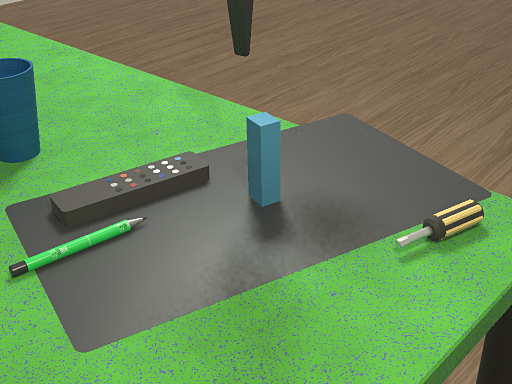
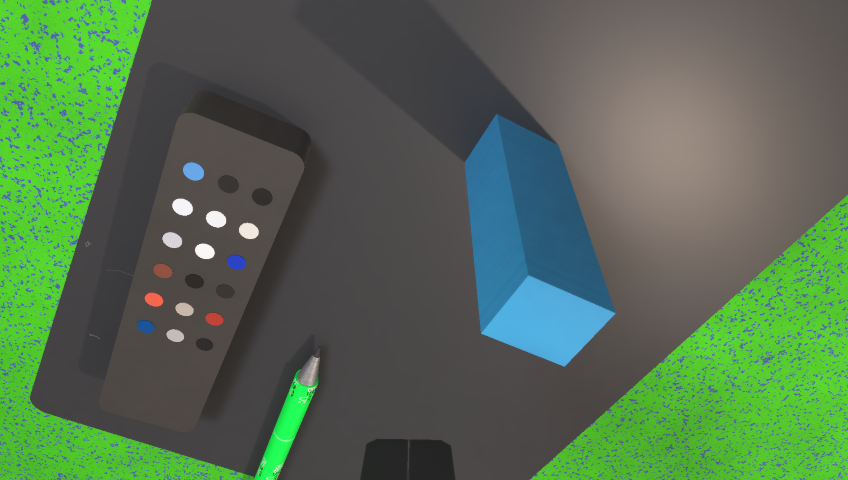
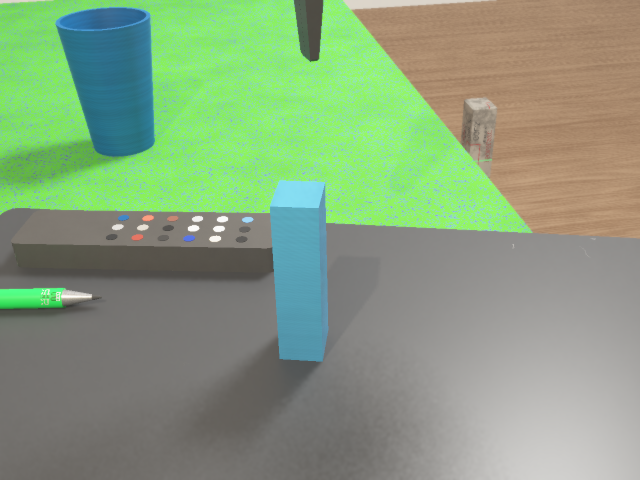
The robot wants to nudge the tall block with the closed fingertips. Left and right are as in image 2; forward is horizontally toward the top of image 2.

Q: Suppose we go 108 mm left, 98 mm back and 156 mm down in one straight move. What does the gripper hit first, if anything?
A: The remote
